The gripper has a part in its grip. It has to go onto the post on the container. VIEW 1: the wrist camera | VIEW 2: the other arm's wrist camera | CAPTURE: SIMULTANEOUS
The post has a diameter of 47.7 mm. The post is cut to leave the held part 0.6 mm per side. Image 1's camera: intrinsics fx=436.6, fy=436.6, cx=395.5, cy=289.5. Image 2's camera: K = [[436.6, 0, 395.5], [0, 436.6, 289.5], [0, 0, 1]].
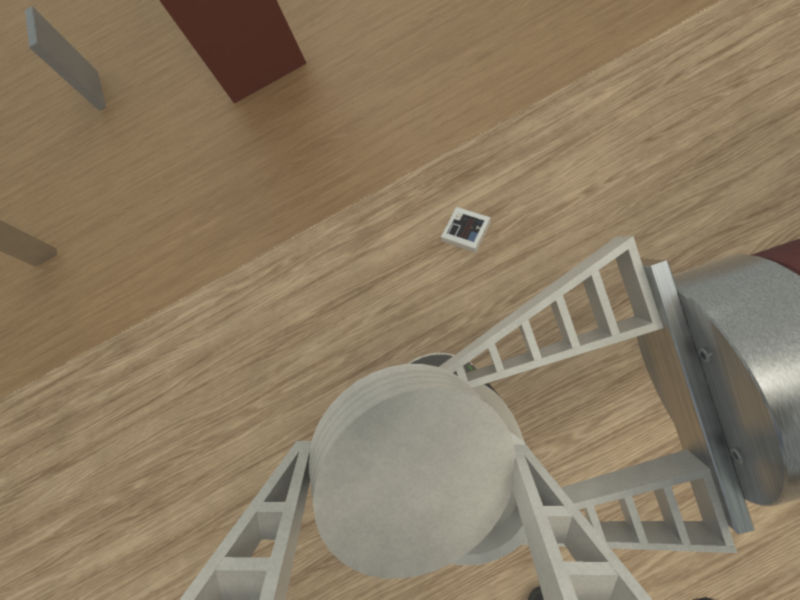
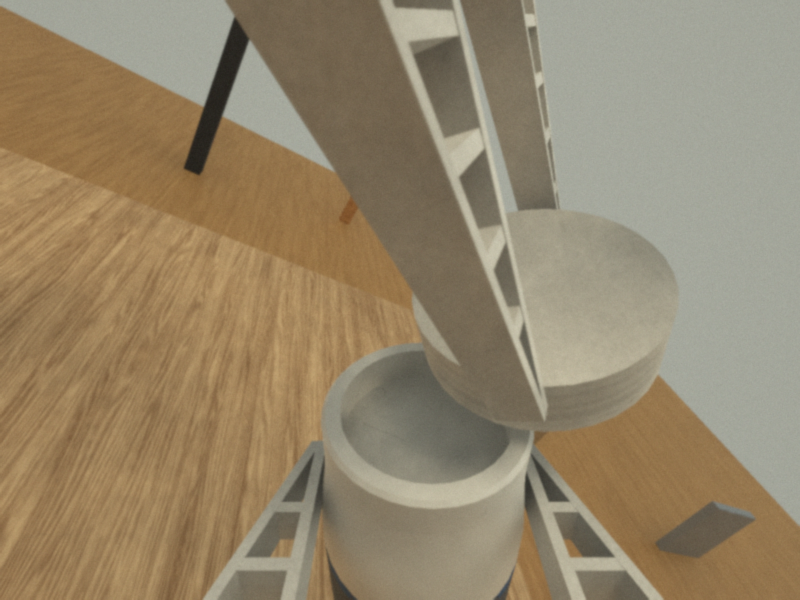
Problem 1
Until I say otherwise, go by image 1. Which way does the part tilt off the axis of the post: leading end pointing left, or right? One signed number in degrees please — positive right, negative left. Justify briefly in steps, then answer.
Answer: Leading end at (403, 451)
10 mm back along its center line: (414, 472)
If it were straight, that would be at (404, 468)
The difference has a component of 8.2 px right
At about 3.82 px/mm, that's 8.2 / 3.82 = 2.1 mm
Its tail end leans asin(2.1 / 10) = 12° that way, so its leading end points left
Answer: -12

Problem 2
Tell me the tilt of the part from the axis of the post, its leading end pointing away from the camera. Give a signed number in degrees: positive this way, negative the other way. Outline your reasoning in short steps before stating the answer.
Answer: If it were straight, the part would be seen about 24° from end-on
It's seen about 36° from end-on
Its tail end leans 36 - 24 = 12° farther from the camera, so its leading end points closer to the camera
Answer: -12

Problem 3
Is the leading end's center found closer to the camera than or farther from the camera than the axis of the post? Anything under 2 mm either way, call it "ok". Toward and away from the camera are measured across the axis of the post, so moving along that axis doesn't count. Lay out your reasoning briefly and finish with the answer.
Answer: Image 1: leading end at (403, 451), post at (470, 495)
Image 2: leading end at (534, 329), post at (426, 406)
Let g be the gap along the axis, d the offset away from image 1's camera, and s the offset to the right in image 1
s ≈ -16.6 mm
In image 1 it looks -16.0 mm out along the axis: 0.51 g + 0.85 d + 0.09 s = -16.0
In image 2 it looks 19.6 mm out along the axis: 0.69 g + 0.03 d - 0.73 s = 19.6
Solving: g = 11.9 mm, d = -24.2 mm
Answer: closer

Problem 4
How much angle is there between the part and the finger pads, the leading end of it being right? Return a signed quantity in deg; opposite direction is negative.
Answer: -15
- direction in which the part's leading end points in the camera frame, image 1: [-0.26, -0.21, 0.94]
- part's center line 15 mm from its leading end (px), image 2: (533, 283)
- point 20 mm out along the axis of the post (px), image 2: (430, 336)
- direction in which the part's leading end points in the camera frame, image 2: [0.22, 0.71, 0.66]
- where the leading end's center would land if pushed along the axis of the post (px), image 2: (526, 366)
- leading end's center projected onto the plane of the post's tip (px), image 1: (402, 434)

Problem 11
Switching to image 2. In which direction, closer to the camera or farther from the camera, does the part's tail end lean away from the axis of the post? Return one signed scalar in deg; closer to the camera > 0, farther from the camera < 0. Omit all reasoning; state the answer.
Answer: 14

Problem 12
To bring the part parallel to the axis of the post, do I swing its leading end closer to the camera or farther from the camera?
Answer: closer
